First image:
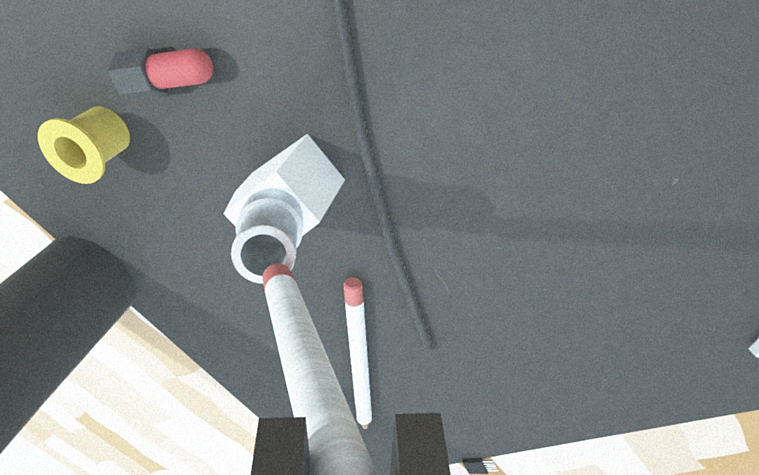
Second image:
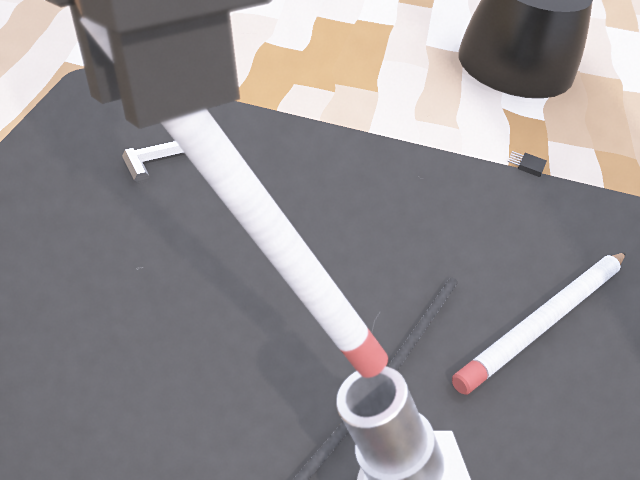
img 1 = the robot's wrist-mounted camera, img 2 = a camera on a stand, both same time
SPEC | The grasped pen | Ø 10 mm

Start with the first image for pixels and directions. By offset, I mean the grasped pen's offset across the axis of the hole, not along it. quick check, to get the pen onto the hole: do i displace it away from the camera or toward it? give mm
toward the camera, 5.4 mm
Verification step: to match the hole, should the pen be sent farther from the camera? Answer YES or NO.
NO
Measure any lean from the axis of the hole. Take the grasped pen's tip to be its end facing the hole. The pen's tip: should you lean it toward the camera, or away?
toward
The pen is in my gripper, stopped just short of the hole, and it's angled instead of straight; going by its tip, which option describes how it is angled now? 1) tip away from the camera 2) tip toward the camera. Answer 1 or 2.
1
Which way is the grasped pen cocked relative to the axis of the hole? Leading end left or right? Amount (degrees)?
7.8° left
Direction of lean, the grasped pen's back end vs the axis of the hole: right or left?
right
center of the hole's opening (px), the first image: (263, 255)
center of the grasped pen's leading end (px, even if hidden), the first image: (277, 276)
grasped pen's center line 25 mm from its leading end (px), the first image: (285, 302)
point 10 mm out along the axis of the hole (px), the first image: (260, 267)
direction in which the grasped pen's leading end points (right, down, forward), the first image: [-0.29, -0.23, 0.93]
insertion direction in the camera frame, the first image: [-0.12, -0.35, 0.93]
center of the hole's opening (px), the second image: (370, 394)
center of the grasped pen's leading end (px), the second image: (374, 365)
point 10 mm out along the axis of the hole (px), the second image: (360, 373)
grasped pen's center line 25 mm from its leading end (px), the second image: (332, 310)
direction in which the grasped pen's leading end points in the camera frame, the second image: [0.50, 0.70, 0.50]
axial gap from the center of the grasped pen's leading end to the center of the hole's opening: 3.3 mm
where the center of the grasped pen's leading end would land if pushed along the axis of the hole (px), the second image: (377, 372)
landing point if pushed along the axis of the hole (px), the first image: (277, 272)
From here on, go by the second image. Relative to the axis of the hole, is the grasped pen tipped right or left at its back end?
left
